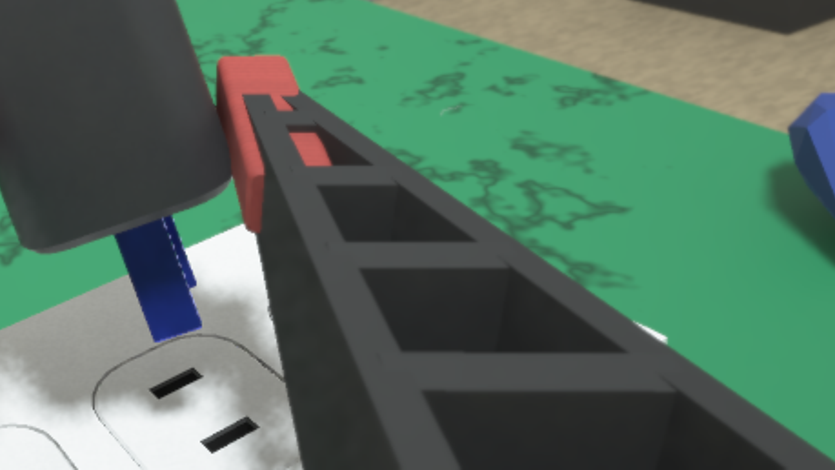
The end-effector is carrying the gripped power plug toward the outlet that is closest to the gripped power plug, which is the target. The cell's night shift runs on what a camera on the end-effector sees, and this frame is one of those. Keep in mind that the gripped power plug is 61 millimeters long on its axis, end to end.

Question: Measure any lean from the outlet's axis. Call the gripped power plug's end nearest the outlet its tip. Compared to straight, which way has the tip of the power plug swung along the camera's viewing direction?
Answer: Toward the camera

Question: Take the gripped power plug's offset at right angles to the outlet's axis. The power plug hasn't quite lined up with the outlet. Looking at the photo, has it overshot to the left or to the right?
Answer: It has overshot to the left.

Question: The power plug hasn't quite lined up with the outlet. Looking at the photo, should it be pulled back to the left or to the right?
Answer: It should be pulled back to the right.

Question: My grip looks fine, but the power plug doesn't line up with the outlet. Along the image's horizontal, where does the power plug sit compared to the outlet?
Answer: To the left of it.

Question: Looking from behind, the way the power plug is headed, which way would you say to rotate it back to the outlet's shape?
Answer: Counterclockwise.

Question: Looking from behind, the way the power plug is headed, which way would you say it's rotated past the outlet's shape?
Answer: Clockwise.

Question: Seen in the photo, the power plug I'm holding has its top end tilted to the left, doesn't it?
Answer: Yes

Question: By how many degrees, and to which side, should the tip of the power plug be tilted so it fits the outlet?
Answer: 12° to the left

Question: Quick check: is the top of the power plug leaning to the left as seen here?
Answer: Yes.
